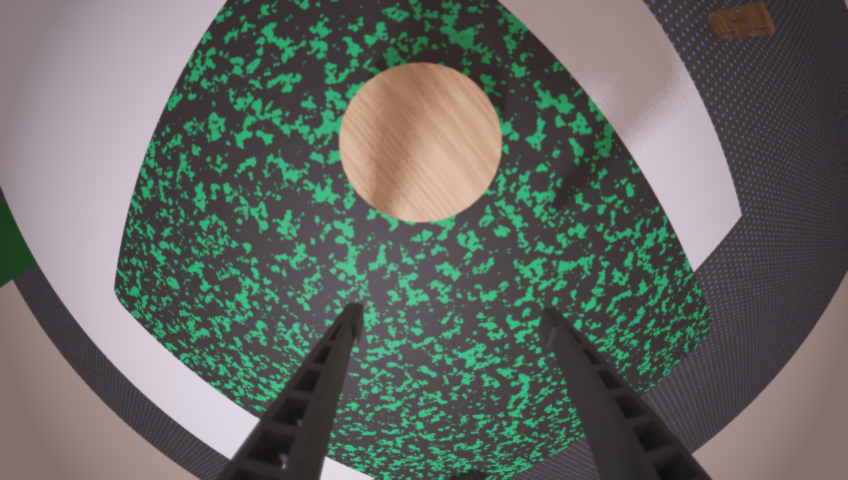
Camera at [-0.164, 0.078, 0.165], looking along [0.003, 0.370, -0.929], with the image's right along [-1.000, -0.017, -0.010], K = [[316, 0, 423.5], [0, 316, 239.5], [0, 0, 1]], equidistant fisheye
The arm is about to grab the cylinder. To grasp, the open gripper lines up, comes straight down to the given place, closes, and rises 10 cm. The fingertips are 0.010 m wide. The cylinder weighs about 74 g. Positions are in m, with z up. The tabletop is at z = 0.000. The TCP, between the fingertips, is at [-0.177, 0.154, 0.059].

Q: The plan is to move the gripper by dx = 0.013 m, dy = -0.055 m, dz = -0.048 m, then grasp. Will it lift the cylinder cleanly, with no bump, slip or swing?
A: Yes.

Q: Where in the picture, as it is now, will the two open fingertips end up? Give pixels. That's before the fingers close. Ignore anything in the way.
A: [350, 163] and [501, 169]

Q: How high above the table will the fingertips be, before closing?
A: 0.011 m
